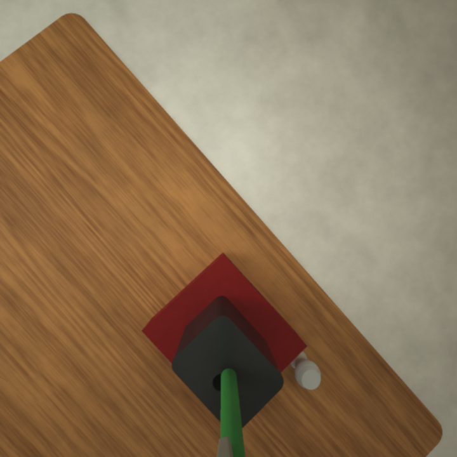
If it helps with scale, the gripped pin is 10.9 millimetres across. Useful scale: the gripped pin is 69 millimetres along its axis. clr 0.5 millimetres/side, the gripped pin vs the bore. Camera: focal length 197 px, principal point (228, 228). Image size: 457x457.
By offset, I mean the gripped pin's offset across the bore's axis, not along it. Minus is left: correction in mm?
-5.5 mm

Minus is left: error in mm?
5.5 mm

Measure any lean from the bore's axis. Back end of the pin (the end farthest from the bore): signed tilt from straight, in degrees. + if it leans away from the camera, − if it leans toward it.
-3°

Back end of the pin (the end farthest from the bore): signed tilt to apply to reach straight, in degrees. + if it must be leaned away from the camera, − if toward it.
3°

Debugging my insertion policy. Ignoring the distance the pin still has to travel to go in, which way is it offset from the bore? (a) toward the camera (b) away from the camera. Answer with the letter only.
a

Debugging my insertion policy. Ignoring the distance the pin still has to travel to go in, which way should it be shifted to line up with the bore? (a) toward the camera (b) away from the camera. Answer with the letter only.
b
